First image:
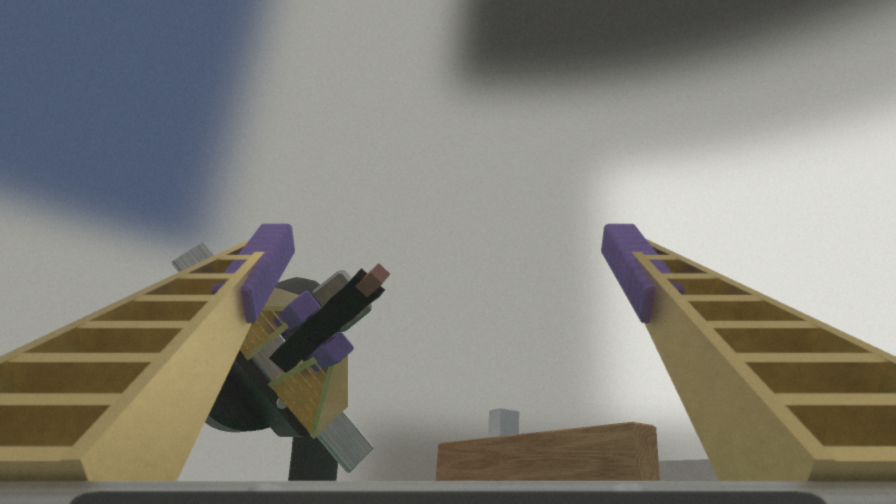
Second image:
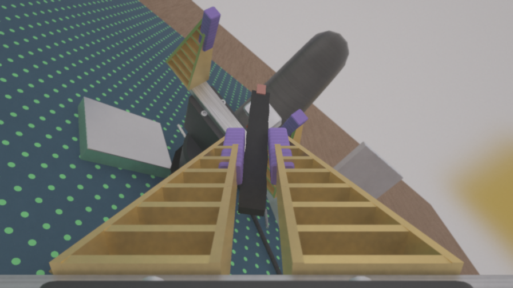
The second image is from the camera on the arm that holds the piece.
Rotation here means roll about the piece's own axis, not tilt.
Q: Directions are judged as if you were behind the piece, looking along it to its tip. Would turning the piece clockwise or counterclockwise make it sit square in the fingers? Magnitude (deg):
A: Counterclockwise, 8°
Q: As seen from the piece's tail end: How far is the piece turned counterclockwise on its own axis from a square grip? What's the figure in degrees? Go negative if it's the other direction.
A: -8
